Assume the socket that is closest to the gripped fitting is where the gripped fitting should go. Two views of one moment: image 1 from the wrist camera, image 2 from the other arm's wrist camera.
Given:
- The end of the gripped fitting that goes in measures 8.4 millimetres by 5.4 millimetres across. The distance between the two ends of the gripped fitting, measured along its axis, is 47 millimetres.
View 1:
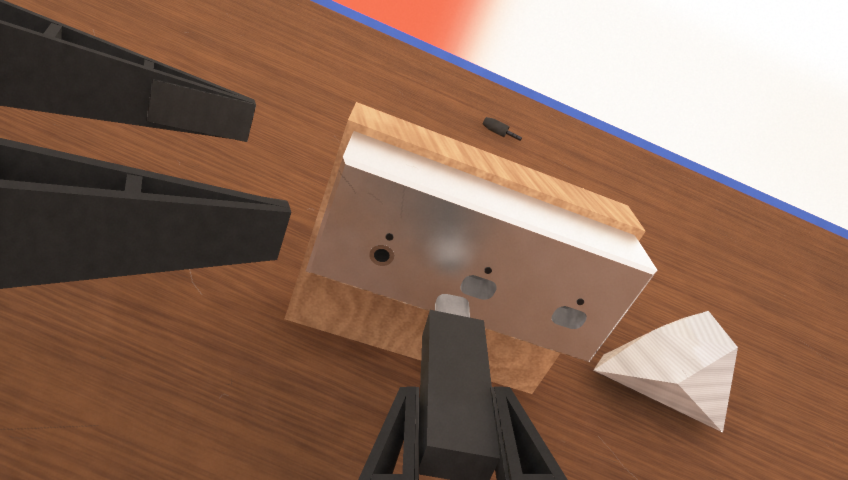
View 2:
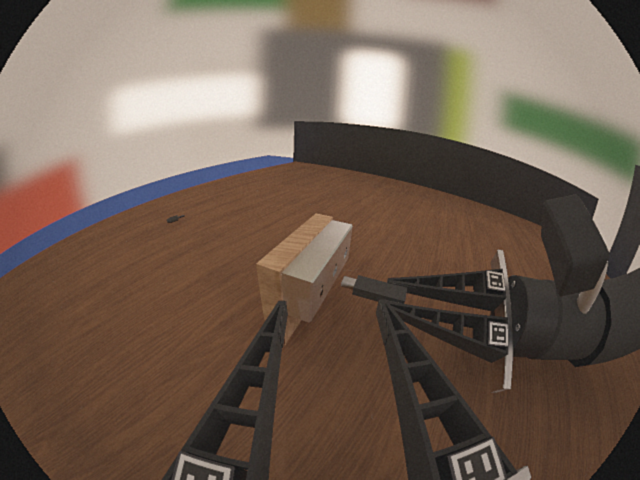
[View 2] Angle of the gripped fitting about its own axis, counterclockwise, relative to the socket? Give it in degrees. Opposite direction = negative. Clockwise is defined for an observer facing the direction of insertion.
8.0

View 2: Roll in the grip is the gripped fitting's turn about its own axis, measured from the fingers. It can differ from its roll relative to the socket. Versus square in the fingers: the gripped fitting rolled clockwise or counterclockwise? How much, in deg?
clockwise, 13.1 degrees

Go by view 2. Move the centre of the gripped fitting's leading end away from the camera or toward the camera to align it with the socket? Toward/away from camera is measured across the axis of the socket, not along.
away
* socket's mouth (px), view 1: (478, 287)
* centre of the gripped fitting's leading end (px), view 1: (451, 303)
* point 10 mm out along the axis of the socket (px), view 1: (481, 310)
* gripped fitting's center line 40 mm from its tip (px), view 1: (456, 434)
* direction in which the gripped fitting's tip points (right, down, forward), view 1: [0.02, -0.51, 0.86]
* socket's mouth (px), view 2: (335, 271)
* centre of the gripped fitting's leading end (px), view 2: (342, 281)
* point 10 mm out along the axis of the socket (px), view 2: (347, 274)
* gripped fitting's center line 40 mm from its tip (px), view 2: (395, 295)
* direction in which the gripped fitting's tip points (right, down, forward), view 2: [-0.92, -0.23, 0.31]
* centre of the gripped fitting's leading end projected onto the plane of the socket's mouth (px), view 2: (331, 278)
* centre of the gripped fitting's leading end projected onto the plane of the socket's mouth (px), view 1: (451, 283)
